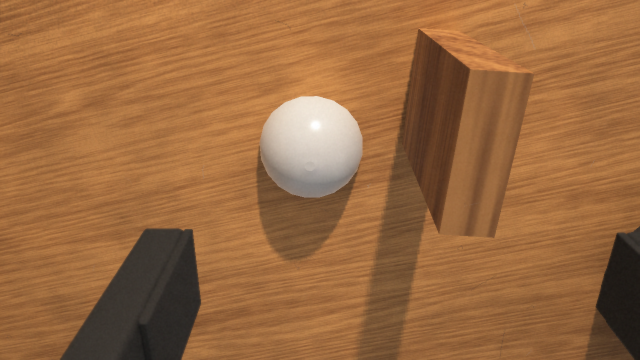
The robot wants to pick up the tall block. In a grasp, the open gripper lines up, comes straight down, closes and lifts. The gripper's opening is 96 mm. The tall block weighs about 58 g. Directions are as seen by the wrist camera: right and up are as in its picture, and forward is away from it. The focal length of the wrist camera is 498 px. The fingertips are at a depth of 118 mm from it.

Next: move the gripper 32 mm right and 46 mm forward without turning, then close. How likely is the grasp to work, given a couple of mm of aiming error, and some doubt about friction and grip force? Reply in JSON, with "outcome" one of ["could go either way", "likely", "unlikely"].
{"outcome": "unlikely"}
